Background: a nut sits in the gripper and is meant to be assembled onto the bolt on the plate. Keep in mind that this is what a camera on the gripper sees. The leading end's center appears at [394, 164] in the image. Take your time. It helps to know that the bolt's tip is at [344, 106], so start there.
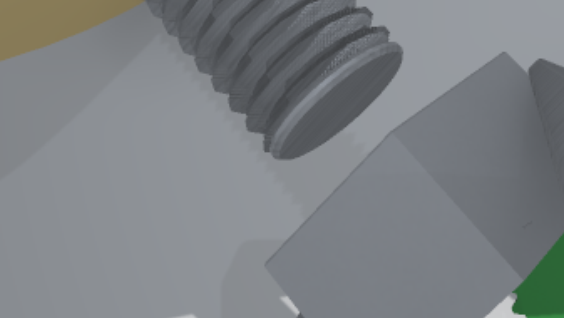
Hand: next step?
It's lined up and straight, so slide it straight on.
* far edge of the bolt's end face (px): [355, 118]
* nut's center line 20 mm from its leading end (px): [494, 279]
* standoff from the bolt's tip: 10.9 mm
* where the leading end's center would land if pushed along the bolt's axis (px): [343, 106]
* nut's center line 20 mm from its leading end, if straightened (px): [494, 279]
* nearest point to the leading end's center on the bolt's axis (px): [394, 163]
